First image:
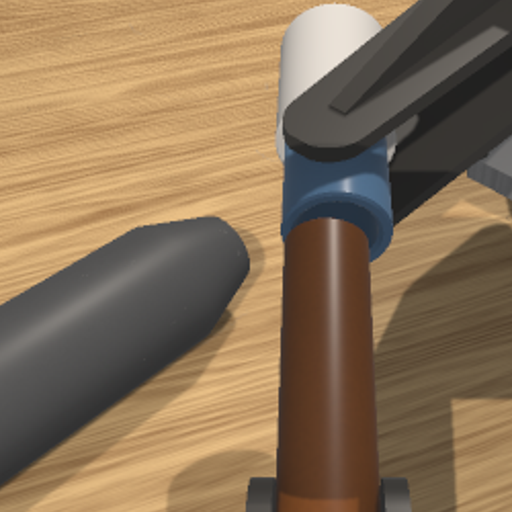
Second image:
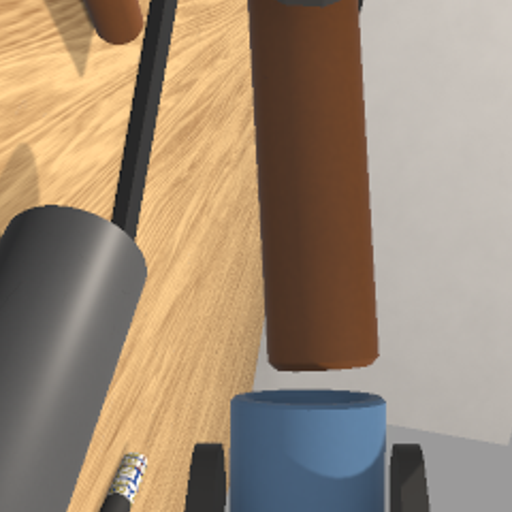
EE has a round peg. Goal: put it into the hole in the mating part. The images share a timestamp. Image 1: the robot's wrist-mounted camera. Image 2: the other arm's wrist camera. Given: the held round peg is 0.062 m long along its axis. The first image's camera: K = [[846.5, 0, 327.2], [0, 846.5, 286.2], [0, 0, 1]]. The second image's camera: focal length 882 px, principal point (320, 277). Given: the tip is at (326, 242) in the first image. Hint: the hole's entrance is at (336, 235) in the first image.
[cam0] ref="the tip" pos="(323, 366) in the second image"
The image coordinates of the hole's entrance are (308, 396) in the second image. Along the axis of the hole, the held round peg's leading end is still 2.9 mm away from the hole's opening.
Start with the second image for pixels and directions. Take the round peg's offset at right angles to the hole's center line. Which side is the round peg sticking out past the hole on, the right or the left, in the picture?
right

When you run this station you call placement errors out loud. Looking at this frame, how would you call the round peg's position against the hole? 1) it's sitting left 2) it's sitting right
2

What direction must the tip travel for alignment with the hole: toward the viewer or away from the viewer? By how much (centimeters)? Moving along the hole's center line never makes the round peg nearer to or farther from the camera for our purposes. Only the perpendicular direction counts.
0.15 cm toward

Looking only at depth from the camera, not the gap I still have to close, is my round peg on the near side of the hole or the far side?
It's on the far side.

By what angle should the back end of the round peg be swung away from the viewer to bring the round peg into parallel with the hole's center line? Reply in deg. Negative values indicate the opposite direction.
0

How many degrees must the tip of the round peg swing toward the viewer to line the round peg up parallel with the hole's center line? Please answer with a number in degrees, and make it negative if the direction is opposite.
0

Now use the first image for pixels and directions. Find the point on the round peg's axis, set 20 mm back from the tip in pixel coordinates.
(327, 367)

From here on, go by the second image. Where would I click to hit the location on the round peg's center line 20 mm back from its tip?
(312, 174)

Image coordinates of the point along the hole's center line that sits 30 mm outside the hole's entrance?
(310, 103)

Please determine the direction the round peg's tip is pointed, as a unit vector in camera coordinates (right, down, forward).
[0.06, 1.00, -0.02]

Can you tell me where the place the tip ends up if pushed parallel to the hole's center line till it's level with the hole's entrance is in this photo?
(323, 395)

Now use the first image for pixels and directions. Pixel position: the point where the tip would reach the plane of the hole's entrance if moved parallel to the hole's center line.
(326, 227)

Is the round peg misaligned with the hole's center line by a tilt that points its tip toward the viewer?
yes

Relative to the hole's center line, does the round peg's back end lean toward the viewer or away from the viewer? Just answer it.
away
